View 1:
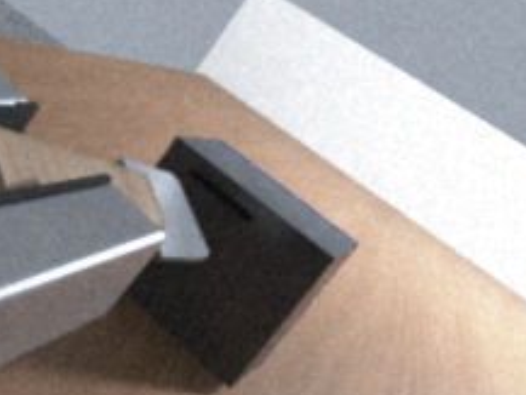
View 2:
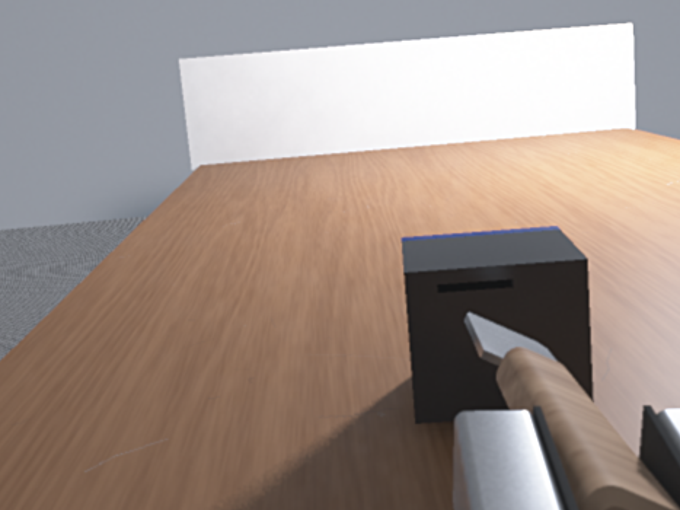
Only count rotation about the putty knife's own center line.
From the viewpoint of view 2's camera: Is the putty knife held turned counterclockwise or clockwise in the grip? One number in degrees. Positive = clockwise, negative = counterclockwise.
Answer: 23.9
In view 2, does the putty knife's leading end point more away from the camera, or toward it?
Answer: away
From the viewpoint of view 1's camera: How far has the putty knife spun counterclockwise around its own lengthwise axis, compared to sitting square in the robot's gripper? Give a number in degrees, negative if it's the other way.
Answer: -23.9
